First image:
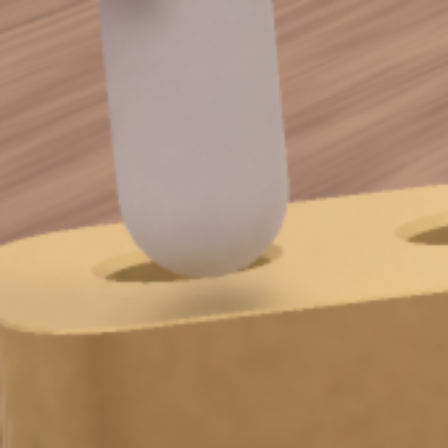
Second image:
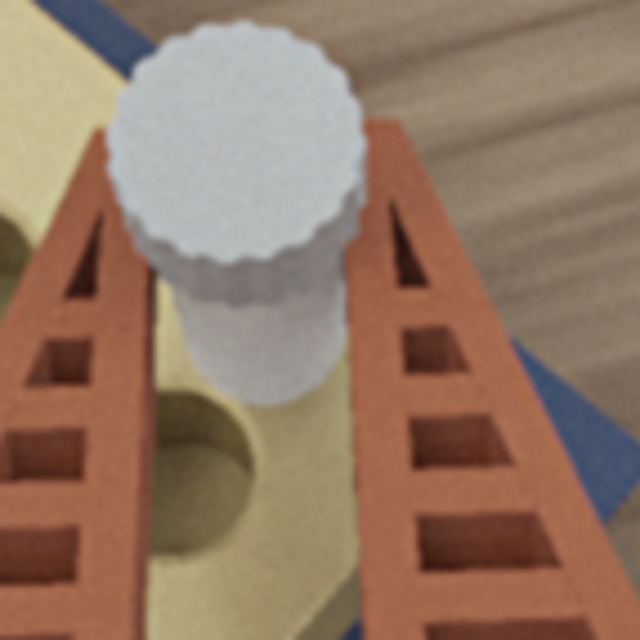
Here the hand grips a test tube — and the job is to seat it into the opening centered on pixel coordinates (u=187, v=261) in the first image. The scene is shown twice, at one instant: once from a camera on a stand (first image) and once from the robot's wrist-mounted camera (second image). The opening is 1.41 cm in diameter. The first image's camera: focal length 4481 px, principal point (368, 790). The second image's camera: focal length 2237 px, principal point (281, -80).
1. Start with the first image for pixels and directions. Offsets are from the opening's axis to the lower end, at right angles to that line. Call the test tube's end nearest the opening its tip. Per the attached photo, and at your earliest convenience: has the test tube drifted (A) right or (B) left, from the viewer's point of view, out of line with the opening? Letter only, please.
A
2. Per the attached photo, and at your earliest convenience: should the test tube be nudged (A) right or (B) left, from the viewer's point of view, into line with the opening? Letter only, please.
B
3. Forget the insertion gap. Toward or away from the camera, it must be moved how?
Away from the camera
